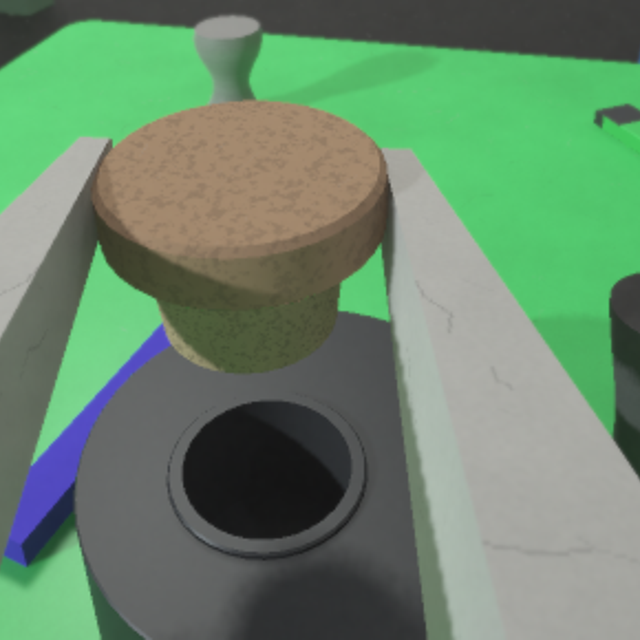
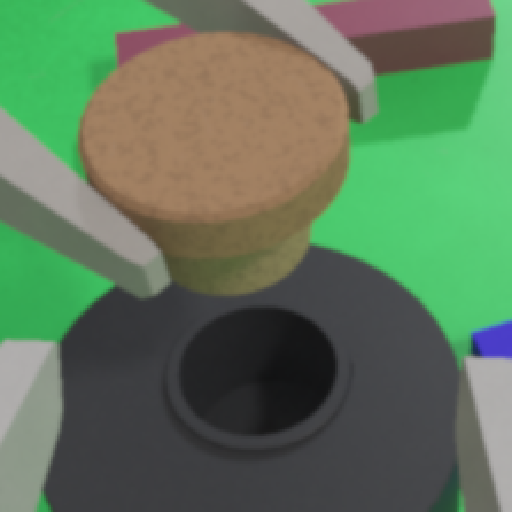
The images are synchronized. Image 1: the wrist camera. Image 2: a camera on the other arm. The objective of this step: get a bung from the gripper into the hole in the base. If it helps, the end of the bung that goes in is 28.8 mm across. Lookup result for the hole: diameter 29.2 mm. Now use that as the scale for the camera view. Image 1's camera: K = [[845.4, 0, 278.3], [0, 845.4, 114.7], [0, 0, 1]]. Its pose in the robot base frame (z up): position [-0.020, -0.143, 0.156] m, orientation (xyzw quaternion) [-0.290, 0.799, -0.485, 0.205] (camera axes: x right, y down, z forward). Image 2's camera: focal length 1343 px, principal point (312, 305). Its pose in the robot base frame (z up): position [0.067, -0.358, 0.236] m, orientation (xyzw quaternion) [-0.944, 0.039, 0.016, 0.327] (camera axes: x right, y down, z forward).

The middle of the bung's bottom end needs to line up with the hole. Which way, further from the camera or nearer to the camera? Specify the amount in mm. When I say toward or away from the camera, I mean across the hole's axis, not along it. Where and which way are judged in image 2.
2.2 mm nearer
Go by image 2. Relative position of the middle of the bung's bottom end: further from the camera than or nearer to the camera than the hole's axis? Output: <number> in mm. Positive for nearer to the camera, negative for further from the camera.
-2.2
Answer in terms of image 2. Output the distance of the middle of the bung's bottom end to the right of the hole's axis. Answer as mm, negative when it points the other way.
-0.9
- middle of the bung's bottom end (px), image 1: (250, 310)
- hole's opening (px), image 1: (266, 463)
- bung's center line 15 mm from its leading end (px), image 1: (244, 228)
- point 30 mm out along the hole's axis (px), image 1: (256, 327)
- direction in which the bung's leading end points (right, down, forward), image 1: [0.05, 0.89, 0.46]
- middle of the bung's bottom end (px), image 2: (231, 233)
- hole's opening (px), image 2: (257, 368)
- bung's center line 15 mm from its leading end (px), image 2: (220, 168)
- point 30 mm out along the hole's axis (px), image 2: (241, 263)
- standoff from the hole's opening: 35.2 mm
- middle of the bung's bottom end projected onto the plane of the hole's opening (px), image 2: (251, 359)
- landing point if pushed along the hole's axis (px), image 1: (263, 475)
